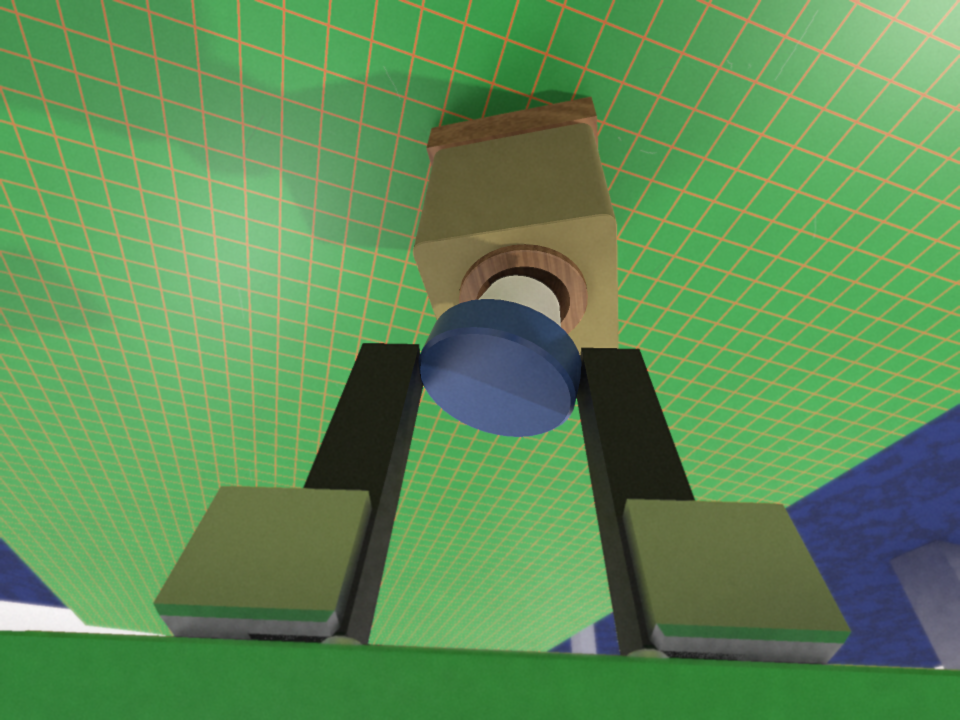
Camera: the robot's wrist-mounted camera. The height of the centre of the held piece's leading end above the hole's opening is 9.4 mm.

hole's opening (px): (522, 304)
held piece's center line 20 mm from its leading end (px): (504, 358)
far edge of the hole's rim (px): (523, 337)
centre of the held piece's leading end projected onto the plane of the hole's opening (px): (521, 284)
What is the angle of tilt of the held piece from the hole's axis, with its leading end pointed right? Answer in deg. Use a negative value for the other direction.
13.5
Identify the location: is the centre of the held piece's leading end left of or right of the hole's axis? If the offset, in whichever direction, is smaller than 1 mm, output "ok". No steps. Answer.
ok
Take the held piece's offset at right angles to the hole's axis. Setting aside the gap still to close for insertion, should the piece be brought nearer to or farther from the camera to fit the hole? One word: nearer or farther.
farther
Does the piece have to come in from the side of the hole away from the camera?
No
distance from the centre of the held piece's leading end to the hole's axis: 7.5 mm
